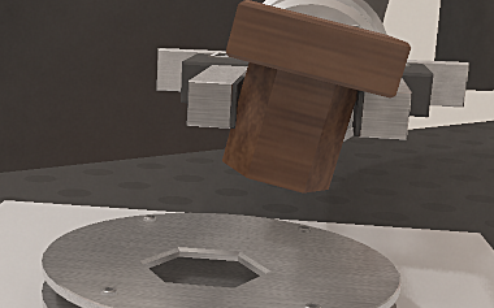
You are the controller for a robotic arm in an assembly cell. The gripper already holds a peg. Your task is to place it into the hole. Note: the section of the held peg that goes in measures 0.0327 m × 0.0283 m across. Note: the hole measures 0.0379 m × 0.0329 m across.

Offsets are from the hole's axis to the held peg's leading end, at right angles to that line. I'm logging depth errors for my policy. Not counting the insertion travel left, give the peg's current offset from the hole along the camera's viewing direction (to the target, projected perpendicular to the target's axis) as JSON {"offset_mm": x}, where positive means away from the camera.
{"offset_mm": 3.1}
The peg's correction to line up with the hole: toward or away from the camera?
Toward
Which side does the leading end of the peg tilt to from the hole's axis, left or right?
left
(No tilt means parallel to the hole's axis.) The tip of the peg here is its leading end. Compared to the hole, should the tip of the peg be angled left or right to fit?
Right.
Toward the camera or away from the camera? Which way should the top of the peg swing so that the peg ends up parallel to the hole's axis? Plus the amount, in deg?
0°
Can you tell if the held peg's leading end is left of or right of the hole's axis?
right
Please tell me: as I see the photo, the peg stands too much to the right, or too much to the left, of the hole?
Too much to the right
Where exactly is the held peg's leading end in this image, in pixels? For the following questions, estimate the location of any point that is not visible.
(274, 175)
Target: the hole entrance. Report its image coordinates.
(204, 266)
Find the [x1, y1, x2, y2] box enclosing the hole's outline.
[146, 248, 263, 285]
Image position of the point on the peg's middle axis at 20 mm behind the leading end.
(293, 110)
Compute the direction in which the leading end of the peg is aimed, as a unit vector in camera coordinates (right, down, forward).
[-0.23, 0.93, 0.27]
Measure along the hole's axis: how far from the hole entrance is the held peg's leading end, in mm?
29.0 mm
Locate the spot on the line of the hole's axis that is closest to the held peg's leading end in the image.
(209, 173)
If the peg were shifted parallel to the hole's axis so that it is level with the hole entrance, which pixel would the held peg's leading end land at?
(268, 267)
